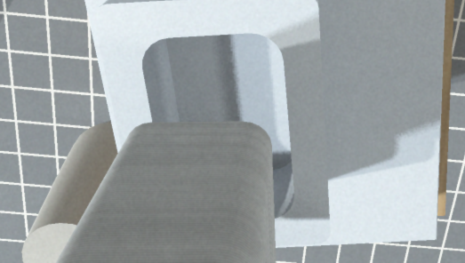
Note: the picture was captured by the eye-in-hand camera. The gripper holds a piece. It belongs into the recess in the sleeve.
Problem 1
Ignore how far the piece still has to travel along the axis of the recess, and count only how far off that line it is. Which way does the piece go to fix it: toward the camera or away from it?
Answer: Toward the camera, 5.9 mm.
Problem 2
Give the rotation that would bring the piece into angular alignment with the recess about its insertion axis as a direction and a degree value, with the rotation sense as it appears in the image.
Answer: anticlockwise 3 deg
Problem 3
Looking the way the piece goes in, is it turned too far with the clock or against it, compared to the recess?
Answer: With it
